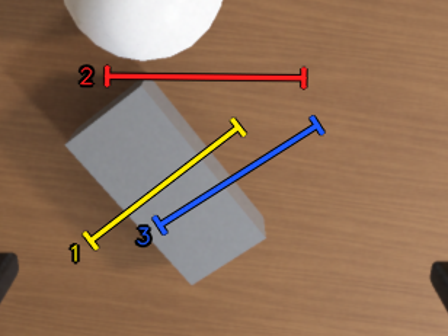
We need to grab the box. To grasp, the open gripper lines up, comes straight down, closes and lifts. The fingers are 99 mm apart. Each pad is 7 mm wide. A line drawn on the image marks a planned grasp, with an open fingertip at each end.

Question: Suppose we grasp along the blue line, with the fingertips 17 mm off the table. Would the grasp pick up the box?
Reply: No.
